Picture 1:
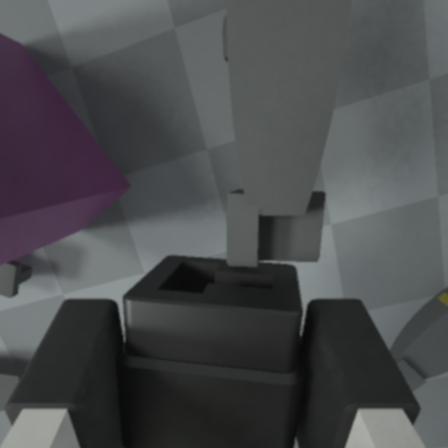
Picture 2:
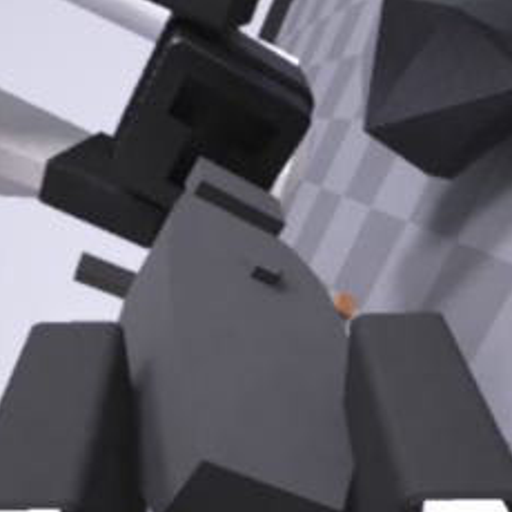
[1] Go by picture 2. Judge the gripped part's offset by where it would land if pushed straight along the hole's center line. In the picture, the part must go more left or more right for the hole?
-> More left
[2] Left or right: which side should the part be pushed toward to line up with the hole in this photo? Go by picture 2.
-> left
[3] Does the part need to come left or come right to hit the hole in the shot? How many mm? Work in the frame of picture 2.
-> Left, 2 mm
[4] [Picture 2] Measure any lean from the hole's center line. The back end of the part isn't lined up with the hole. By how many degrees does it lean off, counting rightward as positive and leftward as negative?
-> +3°
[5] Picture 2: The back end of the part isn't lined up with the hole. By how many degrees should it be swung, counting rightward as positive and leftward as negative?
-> -3°
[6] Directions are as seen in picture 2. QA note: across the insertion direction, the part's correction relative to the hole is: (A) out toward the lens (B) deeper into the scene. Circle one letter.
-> A
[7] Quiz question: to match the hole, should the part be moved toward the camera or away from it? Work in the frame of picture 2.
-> Toward it
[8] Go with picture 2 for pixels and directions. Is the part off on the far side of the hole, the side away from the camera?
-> Yes
